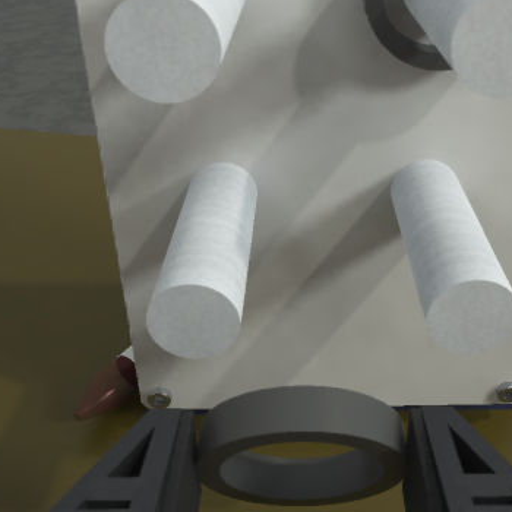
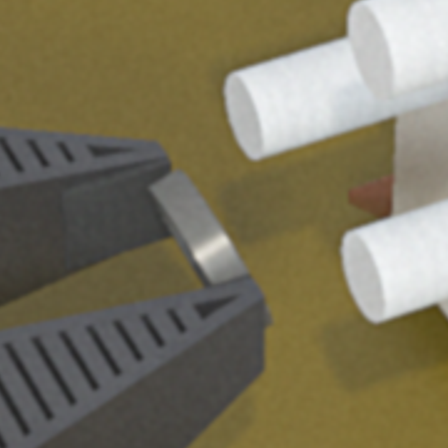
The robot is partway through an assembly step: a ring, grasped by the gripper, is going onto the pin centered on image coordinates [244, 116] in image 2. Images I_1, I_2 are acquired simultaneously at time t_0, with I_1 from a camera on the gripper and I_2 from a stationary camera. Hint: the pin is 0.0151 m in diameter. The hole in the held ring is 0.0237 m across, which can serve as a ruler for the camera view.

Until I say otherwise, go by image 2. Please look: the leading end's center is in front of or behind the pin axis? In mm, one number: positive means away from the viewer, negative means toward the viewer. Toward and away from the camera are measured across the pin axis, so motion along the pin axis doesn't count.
-5
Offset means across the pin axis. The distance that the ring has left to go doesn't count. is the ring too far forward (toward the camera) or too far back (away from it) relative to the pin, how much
too far forward, 5 mm
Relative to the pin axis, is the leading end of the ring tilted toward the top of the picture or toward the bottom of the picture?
Up
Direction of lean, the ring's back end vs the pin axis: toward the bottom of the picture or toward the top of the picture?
Down
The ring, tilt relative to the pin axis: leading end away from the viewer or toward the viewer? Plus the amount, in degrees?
Toward, 14°
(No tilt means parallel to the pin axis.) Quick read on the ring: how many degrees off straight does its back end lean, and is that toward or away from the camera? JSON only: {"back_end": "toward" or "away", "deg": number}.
{"back_end": "away", "deg": 14}
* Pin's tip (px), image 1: (193, 322)
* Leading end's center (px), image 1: (301, 429)
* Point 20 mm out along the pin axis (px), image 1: (169, 425)
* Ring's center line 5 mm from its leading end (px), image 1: (301, 464)
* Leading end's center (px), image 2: (226, 246)
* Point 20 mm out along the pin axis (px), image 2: (136, 150)
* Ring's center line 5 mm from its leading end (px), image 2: (201, 261)
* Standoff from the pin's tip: 11 mm
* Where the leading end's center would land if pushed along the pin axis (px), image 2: (287, 226)
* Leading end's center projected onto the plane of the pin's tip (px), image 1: (301, 373)
